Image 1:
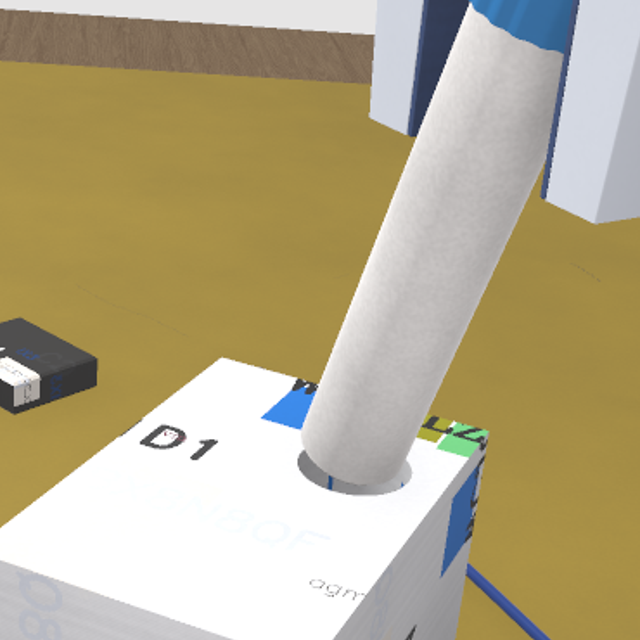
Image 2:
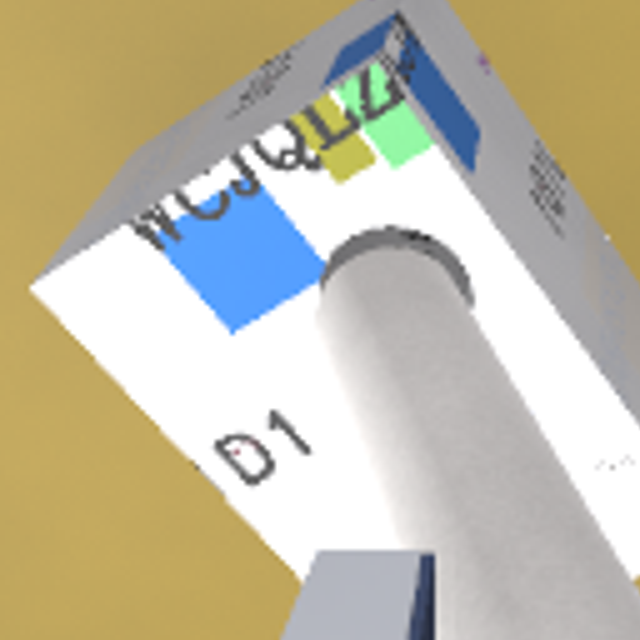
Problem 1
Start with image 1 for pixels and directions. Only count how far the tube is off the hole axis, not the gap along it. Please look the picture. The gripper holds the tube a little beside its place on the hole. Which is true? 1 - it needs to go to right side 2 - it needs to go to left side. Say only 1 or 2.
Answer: 1
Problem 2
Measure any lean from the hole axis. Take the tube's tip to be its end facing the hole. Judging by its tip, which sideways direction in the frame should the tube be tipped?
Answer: Right
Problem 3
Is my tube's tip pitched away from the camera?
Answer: Yes.
